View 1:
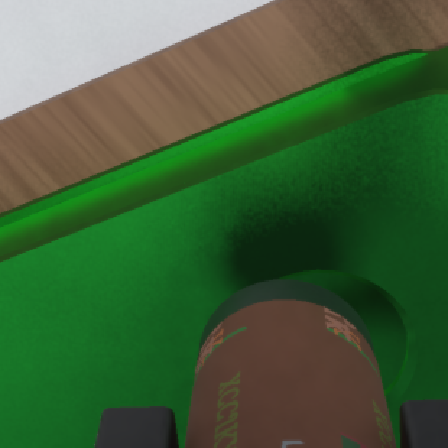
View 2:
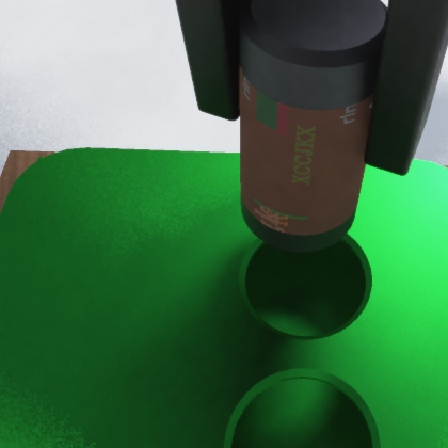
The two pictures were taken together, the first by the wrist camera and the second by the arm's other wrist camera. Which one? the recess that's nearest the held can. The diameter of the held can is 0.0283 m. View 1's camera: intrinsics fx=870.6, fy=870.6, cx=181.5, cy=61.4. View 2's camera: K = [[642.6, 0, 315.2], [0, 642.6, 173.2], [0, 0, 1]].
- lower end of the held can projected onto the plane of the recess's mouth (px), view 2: x=296, y=237
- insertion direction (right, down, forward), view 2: [-0.05, 0.60, 0.80]
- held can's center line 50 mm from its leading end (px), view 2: x=314, y=45
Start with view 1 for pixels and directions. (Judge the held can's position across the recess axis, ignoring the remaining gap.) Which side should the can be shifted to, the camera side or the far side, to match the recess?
The far side, 9.7 mm.
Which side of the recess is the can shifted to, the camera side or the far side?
The camera side, 9.7 mm.
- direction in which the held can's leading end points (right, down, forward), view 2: [-0.08, 0.66, 0.75]
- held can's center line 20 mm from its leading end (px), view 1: x=288, y=430
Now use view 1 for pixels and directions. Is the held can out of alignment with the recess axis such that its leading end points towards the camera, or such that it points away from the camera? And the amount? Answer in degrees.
away, 5°
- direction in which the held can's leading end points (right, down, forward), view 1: [0.09, -0.21, 0.97]
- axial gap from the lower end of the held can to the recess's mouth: 13.5 mm
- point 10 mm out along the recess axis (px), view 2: x=307, y=256
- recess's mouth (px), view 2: x=305, y=276
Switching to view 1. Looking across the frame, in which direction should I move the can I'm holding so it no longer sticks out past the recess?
To the right.
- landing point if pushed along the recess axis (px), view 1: x=283, y=306
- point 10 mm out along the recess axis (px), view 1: x=325, y=388
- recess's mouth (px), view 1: x=322, y=352
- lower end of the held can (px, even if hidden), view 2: x=298, y=209
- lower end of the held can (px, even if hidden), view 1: x=285, y=353
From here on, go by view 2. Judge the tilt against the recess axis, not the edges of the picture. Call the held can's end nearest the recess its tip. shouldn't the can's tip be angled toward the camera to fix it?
no
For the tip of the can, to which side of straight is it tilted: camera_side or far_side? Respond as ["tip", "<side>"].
["tip", "camera_side"]
